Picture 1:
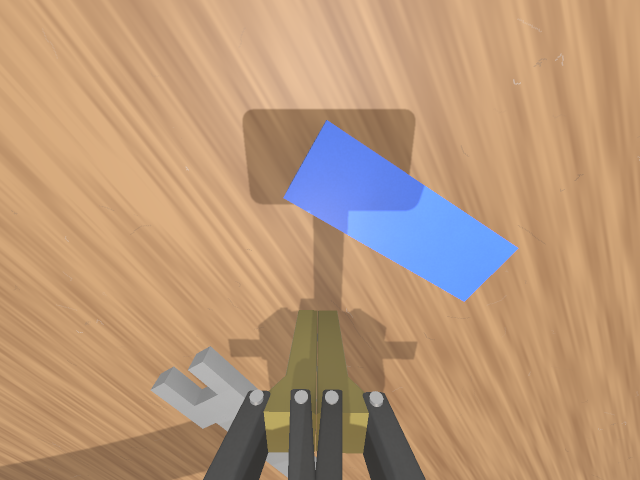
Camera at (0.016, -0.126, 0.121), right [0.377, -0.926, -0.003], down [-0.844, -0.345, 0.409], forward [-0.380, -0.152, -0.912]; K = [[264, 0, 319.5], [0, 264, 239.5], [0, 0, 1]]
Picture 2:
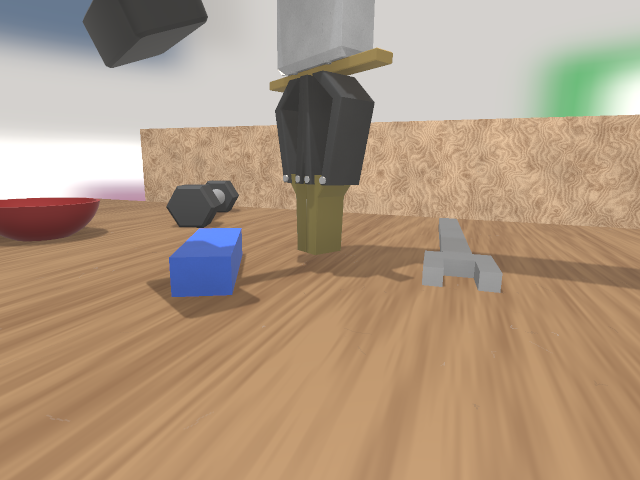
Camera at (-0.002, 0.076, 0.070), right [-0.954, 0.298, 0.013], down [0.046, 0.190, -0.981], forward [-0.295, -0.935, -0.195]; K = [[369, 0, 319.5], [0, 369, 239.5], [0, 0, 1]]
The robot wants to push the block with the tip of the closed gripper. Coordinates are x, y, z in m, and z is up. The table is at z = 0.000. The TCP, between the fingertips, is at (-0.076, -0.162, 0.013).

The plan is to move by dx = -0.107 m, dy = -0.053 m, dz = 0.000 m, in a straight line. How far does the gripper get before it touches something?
All the way
